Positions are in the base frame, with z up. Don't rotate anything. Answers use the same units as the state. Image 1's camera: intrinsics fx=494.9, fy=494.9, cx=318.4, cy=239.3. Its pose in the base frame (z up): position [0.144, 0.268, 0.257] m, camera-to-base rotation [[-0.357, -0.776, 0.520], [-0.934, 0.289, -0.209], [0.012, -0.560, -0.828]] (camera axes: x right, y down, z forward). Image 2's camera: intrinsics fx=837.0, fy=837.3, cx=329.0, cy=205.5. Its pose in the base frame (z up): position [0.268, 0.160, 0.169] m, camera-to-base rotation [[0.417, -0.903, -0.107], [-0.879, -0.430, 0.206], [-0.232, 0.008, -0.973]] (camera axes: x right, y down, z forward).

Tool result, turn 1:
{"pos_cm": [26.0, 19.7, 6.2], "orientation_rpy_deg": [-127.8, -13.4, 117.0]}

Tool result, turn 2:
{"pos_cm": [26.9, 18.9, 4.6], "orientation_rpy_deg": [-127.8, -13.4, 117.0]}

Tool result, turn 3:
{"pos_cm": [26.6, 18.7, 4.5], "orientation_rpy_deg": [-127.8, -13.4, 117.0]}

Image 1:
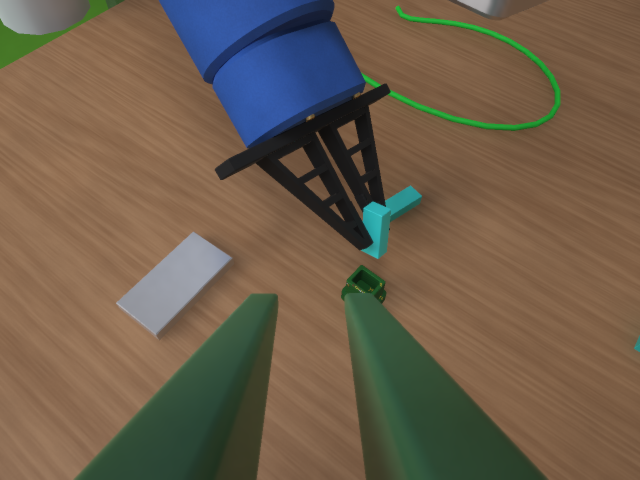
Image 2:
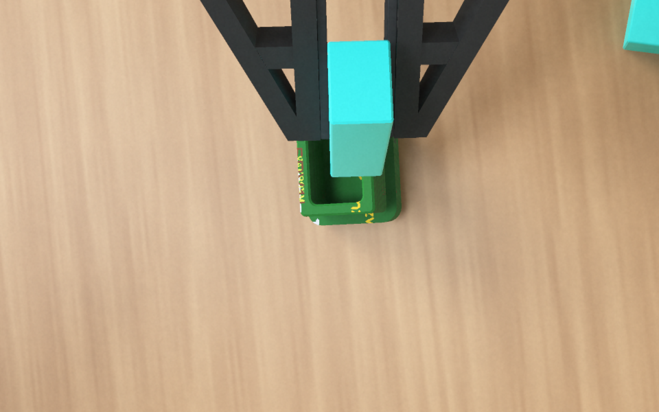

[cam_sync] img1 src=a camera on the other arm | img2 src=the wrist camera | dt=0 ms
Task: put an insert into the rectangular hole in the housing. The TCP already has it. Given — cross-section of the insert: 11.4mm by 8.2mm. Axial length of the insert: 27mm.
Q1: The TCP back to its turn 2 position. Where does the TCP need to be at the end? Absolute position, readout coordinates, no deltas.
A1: [26.9, 18.9, 4.6]
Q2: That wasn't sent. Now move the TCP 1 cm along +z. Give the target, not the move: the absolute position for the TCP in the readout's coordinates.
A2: [26.6, 18.7, 5.5]
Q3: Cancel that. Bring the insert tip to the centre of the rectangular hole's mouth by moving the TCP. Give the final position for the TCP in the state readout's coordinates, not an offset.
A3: [26.0, 19.2, 2.7]
